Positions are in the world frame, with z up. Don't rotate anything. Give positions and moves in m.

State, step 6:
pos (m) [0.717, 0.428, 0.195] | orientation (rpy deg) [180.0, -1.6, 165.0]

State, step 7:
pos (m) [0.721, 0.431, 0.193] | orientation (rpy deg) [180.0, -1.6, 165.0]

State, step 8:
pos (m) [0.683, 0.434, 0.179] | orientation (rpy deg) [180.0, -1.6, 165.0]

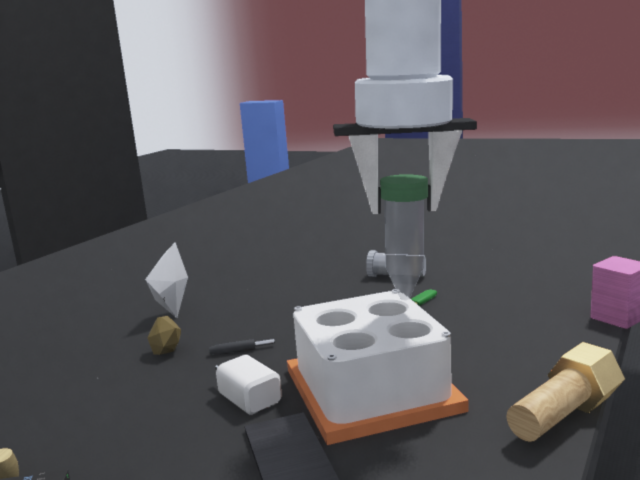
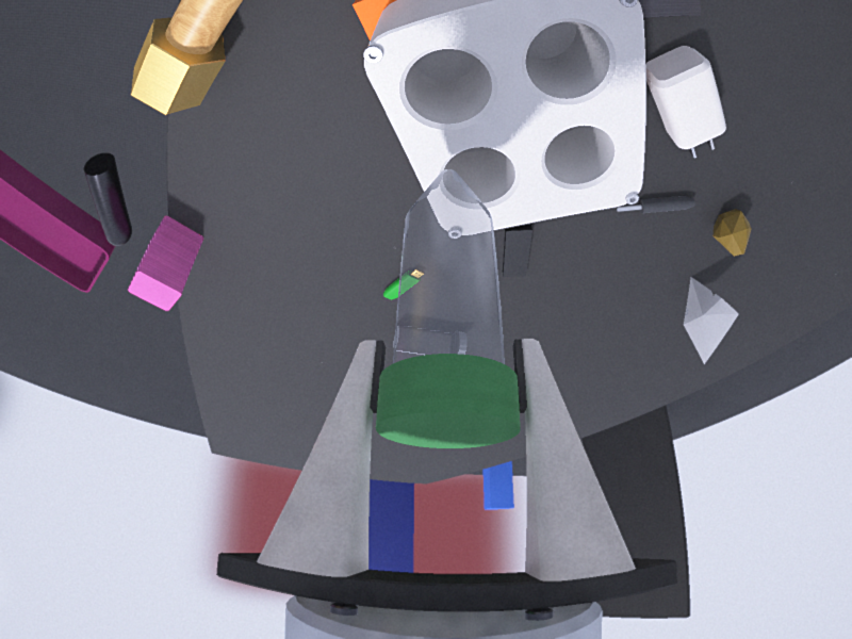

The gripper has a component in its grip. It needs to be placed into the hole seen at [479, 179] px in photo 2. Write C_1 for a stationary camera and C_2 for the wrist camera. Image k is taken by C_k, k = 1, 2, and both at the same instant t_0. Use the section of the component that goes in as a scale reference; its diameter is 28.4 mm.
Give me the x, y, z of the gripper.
[0.683, 0.434, 0.179]

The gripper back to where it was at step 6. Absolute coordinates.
[0.717, 0.428, 0.195]

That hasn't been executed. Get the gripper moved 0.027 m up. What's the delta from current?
[0.000, 0.000, 0.027]

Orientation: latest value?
[180.0, -1.6, 165.0]

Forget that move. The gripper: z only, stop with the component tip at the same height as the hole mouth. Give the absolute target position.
[0.683, 0.434, 0.168]
